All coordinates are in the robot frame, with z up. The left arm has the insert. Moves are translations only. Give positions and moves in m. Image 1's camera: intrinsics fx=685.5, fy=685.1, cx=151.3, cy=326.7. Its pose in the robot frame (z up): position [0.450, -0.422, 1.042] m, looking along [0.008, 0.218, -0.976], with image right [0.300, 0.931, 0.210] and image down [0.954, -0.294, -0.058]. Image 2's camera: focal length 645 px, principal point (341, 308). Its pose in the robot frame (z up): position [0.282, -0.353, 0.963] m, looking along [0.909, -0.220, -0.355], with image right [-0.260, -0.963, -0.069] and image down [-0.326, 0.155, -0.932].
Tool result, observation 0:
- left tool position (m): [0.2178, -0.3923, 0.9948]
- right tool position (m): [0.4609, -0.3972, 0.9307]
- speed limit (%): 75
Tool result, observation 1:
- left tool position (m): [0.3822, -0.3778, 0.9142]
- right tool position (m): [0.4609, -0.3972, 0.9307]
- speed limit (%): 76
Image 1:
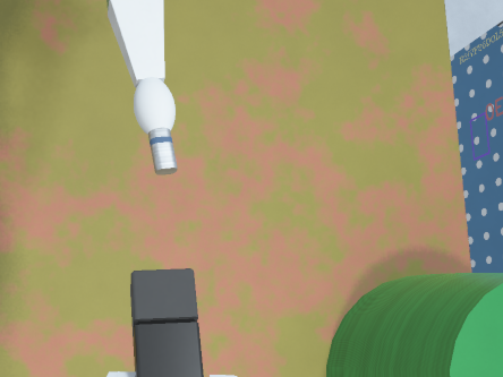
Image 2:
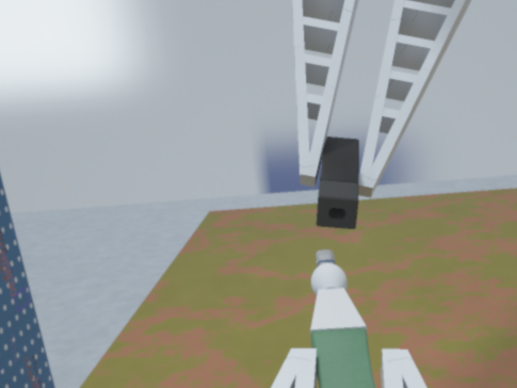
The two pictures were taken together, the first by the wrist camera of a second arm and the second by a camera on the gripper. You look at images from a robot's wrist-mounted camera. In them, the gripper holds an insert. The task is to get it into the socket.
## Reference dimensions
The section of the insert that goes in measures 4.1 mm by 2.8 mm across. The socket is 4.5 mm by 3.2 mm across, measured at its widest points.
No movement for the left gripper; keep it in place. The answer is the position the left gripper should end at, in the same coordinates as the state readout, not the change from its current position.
[0.3822, -0.3778, 0.9142]
